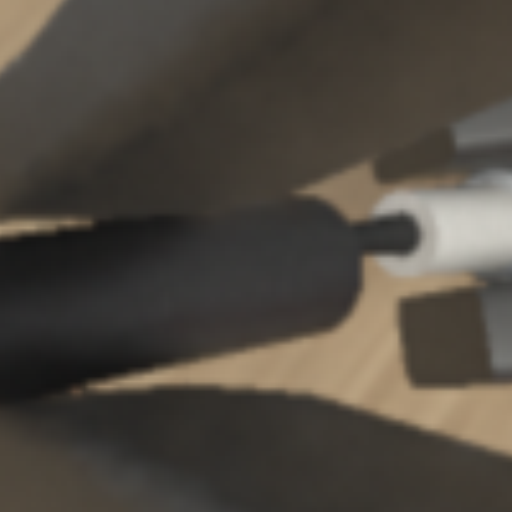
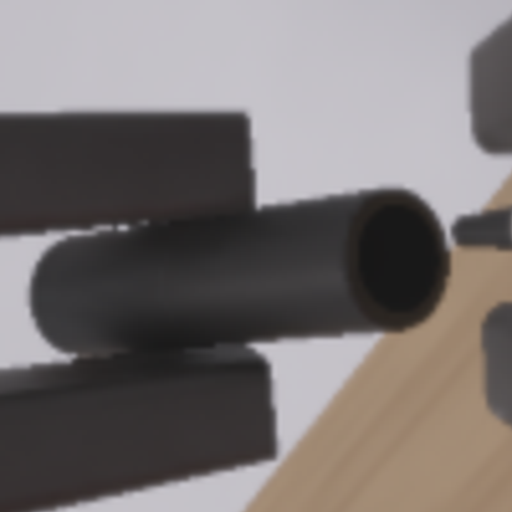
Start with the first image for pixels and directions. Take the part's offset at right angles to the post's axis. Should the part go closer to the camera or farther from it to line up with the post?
Farther
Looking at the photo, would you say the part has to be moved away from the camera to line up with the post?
Yes
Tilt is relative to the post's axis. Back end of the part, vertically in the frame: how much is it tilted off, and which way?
2.7°, down
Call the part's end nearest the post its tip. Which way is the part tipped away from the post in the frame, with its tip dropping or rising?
rising
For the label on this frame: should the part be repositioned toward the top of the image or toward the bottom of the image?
Top
